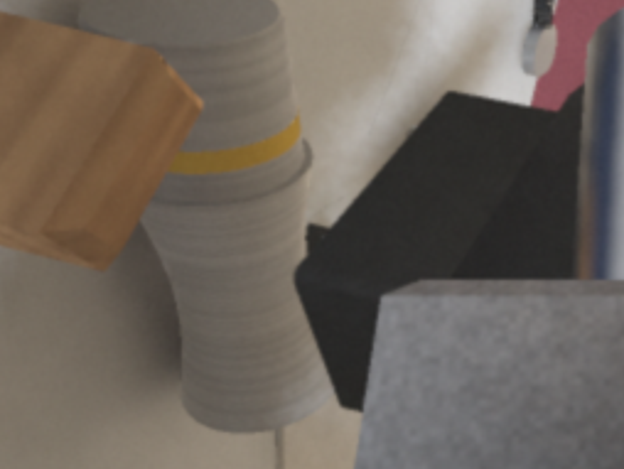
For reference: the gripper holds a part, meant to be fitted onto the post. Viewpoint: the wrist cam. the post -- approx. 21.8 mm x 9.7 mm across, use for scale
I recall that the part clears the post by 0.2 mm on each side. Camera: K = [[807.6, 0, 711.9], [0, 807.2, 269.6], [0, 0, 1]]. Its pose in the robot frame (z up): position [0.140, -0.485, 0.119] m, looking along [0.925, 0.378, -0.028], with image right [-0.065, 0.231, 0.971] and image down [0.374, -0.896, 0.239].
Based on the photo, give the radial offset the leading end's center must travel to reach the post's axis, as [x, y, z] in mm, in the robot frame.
[-3.8, 0.1, 0.0]
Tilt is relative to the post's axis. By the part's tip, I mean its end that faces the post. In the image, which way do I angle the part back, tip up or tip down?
Tip up
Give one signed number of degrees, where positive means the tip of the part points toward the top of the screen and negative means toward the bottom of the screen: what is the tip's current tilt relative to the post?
-2
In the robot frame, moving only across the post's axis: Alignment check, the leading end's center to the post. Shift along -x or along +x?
-x
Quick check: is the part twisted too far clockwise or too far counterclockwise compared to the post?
clockwise
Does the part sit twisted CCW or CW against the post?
It sits twisted 24° CW.
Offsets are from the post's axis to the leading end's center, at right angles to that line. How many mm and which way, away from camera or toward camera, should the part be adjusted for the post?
3.6 mm toward the camera.
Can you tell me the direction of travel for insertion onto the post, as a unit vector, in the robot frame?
[0.00, 0.00, -1.00]
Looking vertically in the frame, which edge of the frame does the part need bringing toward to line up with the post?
The top edge
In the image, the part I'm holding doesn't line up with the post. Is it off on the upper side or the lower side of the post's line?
lower
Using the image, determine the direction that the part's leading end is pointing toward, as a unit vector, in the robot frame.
[0.06, -0.01, -1.00]
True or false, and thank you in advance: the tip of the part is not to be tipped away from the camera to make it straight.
True
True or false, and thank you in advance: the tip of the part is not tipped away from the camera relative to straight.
False
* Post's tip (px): (147, 165)
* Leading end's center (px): (398, 240)
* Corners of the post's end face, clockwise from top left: (173, 79), (201, 110), (120, 251), (84, 228)
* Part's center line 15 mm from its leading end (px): (532, 268)
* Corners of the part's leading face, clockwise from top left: (450, 84), (470, 218), (340, 413), (286, 274)
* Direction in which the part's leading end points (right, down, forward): [-0.98, -0.20, 0.08]
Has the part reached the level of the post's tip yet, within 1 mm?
No
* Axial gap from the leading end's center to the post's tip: 26.0 mm
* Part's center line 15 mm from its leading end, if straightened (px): (533, 273)
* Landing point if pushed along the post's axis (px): (167, 183)
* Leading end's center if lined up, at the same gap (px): (387, 224)
